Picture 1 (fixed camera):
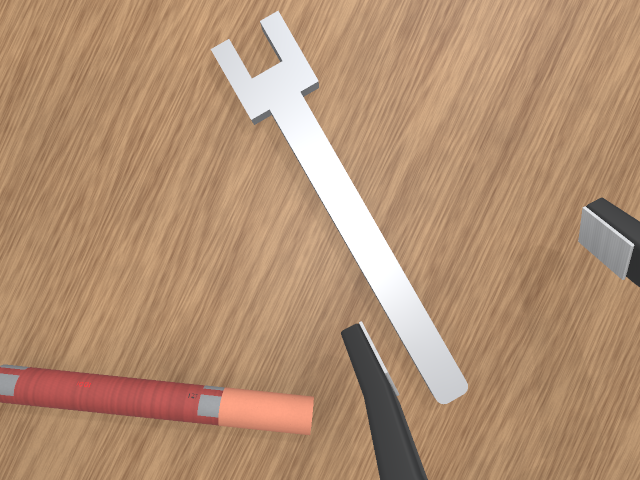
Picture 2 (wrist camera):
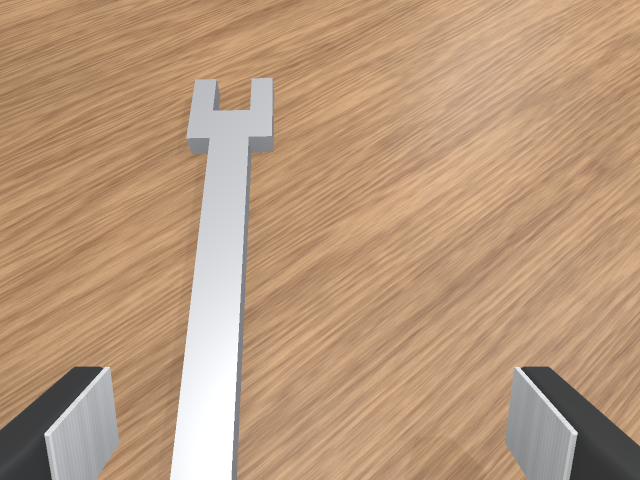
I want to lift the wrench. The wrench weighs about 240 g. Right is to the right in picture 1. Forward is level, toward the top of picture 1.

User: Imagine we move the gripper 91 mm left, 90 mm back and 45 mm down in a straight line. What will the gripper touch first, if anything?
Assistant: The marker
